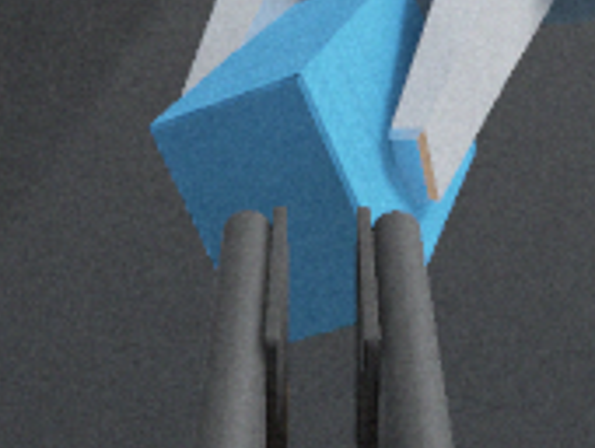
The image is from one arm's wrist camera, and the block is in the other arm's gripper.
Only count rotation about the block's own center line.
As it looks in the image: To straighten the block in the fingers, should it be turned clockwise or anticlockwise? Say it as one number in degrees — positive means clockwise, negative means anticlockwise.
17
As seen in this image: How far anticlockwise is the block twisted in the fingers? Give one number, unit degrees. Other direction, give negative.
17
